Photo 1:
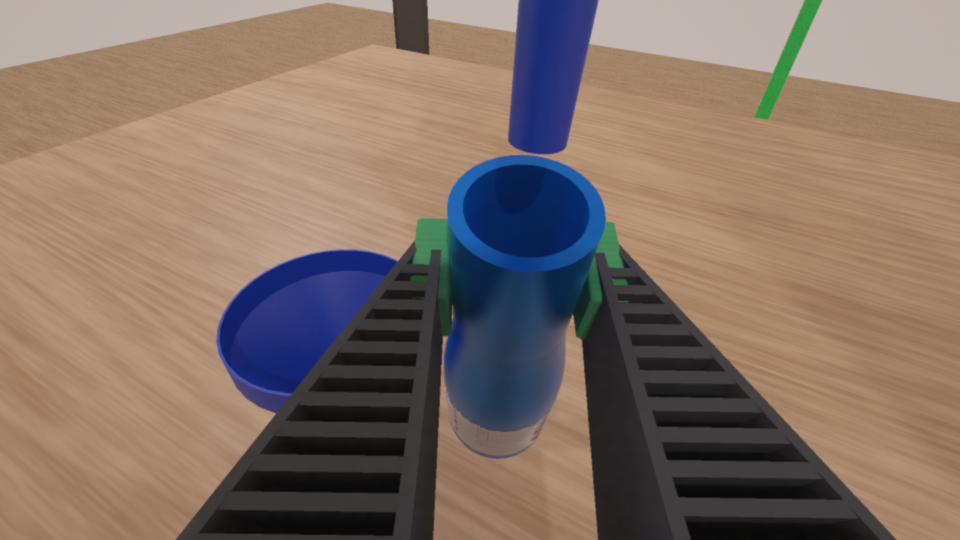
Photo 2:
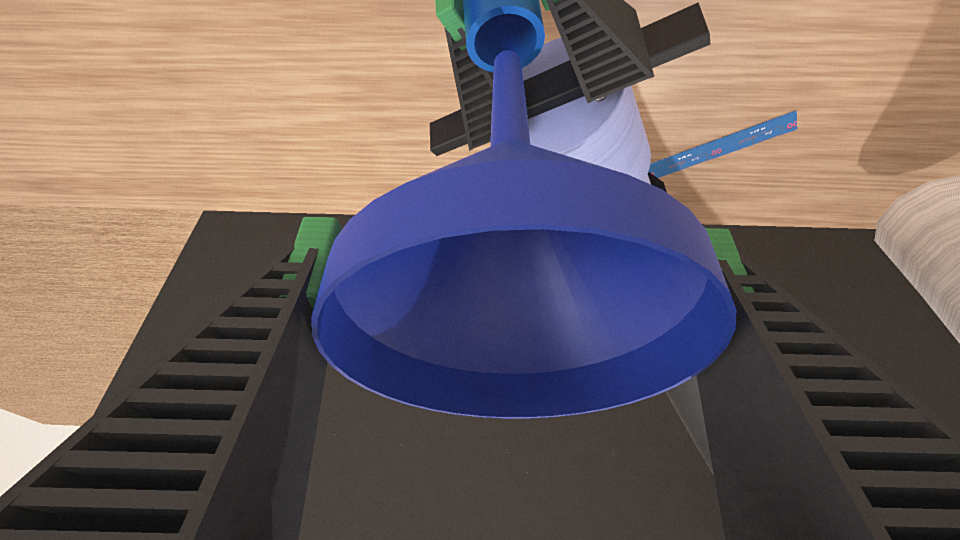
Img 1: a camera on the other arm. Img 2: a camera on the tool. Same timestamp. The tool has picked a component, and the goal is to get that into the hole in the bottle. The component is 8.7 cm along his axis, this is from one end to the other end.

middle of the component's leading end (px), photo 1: (537, 141)
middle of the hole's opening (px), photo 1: (526, 207)
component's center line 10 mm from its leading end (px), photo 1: (549, 56)
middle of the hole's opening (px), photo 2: (505, 42)
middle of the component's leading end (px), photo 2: (507, 63)
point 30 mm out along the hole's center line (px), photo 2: (515, 126)
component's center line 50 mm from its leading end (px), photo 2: (511, 193)
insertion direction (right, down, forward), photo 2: [-0.07, -0.92, 0.38]
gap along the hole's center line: 10.1 mm
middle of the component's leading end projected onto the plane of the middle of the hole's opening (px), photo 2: (504, 37)
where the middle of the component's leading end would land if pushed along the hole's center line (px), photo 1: (528, 198)

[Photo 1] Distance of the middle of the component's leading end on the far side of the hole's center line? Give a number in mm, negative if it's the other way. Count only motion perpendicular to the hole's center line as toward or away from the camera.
1.8

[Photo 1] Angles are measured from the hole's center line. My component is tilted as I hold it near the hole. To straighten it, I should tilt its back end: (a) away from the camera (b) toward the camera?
b

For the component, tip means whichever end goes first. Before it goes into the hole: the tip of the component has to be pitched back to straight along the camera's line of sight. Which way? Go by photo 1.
Away from the lens
